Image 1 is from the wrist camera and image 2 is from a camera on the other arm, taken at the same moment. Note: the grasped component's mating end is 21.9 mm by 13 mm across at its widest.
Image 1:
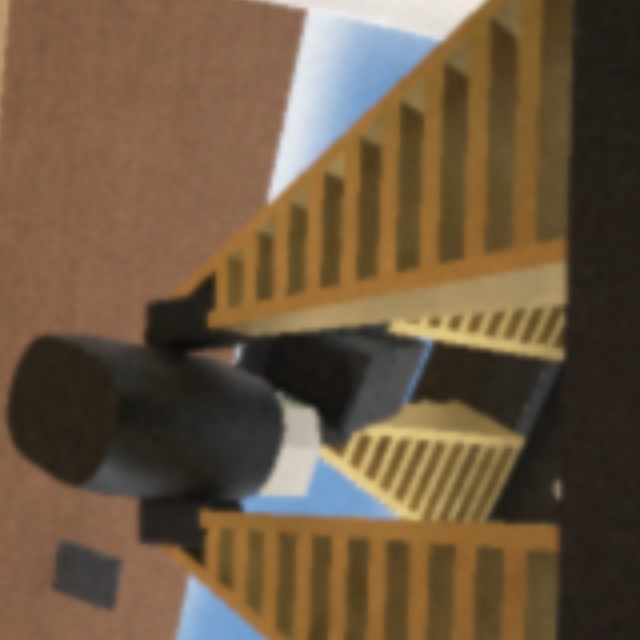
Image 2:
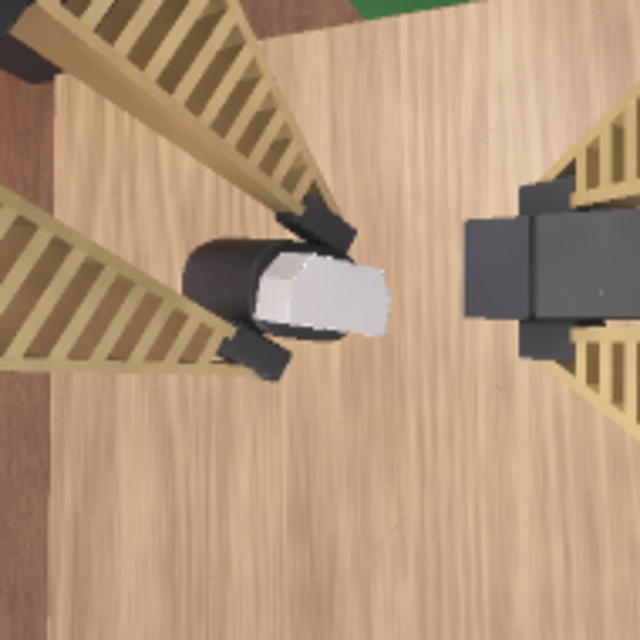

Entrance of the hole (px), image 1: (297, 371)
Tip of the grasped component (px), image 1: (268, 433)
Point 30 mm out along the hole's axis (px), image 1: (220, 389)
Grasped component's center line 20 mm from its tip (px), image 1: (181, 423)
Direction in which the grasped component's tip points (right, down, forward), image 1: [0.72, 0.04, 0.69]
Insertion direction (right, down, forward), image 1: [0.53, -0.19, 0.82]
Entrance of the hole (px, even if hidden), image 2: (497, 274)
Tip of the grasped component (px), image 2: (343, 296)
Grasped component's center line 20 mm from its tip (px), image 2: (287, 289)
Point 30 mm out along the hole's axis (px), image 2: (362, 279)
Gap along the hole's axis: 27.4 mm
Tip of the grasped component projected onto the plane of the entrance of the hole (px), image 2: (471, 293)
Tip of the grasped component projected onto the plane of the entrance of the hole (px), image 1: (333, 410)
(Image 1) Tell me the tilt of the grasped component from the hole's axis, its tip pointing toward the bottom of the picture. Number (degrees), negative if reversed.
16
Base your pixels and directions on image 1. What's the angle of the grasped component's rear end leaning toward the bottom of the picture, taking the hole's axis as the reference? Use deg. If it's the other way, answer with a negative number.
-16
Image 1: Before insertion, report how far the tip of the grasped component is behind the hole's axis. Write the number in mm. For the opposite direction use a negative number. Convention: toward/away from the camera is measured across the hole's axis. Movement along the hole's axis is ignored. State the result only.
-4.9
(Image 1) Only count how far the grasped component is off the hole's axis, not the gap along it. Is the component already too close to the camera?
Yes
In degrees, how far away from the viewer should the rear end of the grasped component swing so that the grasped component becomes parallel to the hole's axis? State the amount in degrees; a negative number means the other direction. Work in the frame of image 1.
-11
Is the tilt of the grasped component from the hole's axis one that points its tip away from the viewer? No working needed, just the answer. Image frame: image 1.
No
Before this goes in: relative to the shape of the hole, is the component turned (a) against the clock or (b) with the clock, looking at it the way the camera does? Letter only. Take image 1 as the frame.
a
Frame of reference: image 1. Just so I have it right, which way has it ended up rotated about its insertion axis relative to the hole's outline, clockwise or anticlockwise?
Anticlockwise
